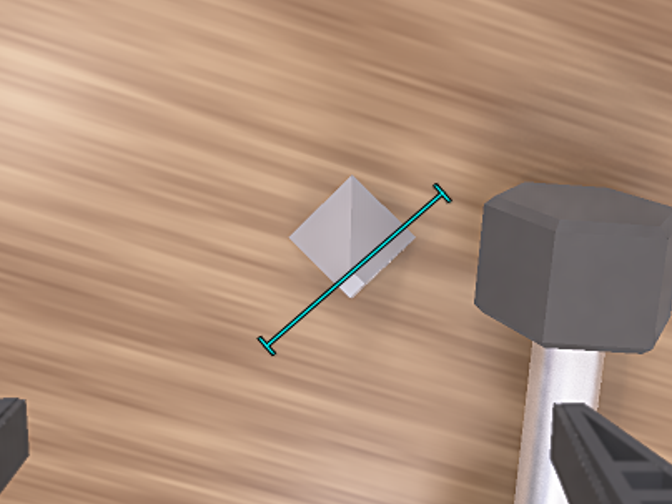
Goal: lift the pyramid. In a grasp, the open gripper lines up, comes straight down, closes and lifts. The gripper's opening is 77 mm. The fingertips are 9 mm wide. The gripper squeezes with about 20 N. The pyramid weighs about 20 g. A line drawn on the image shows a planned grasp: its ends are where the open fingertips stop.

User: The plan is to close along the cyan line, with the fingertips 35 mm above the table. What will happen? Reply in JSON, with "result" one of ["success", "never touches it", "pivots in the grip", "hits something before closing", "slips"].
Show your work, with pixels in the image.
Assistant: Open fingertips: (266, 346) and (442, 193)
Way in: clear.
The fingers overlap it by 15 mm from their tips.
Width at the pads: 14 mm
Once gripped, the pads press on it about 15° from head-on.
Weight: about 20 g
Center of mass: (351, 249), 2 mm horizontally from the middle of where it's gripped
The pads can hold that.
Answer: {"result": "success"}
